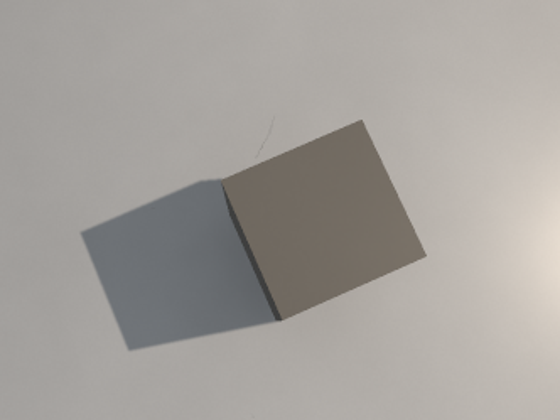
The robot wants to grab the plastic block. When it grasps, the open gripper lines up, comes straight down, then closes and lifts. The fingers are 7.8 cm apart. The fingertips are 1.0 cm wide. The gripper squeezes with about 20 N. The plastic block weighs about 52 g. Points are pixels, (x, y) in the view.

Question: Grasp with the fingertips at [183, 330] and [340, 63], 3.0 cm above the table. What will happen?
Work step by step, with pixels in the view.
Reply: Way in: clear.
The fingers overlap it by 2.0 cm from their tips.
They only catch its edge, so the first finger pushes it aside.
Answer: A finger catches its edge, and pushes it aside.
